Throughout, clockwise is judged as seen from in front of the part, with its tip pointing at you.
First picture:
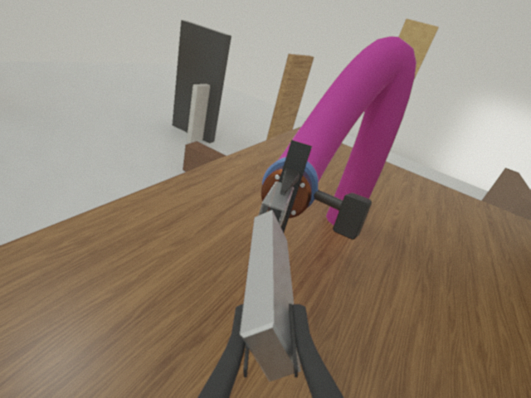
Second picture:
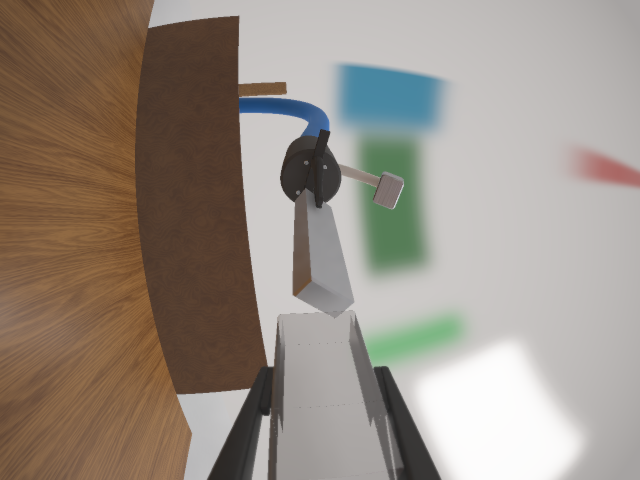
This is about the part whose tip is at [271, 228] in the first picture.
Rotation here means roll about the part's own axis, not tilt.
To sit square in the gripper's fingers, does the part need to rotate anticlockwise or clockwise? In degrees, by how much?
24.3° anticlockwise
